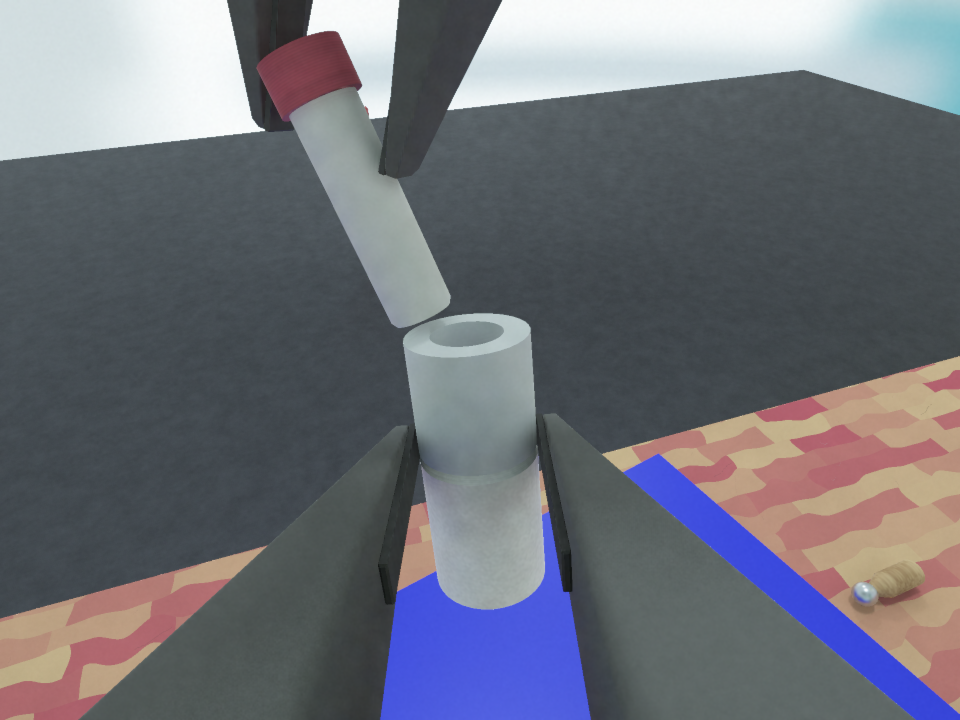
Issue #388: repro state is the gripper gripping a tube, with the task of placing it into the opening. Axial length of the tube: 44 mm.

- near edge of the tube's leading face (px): [422, 321]
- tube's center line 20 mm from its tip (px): [371, 205]
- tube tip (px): [423, 314]
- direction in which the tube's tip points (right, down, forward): [0.39, 0.87, 0.30]
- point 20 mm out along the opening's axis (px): [453, 208]
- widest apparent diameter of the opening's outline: 75 px
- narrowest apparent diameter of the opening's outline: 25 px
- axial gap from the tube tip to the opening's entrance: 1.7 mm
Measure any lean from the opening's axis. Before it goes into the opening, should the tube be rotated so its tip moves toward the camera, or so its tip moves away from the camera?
It should be rotated so its tip moves away from the camera.
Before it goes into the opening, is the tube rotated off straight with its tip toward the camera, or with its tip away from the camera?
It's rotated with its tip toward the camera.
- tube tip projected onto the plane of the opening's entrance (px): [424, 323]
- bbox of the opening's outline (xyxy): [429, 321, 503, 346]
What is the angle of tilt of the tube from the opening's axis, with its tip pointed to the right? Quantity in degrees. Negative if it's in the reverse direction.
18
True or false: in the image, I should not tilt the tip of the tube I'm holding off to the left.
False
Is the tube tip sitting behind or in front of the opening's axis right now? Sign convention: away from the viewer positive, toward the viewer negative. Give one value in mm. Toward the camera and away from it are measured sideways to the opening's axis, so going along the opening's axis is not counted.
7.7
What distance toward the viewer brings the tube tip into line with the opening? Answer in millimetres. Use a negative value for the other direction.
7.7
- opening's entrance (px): [466, 333]
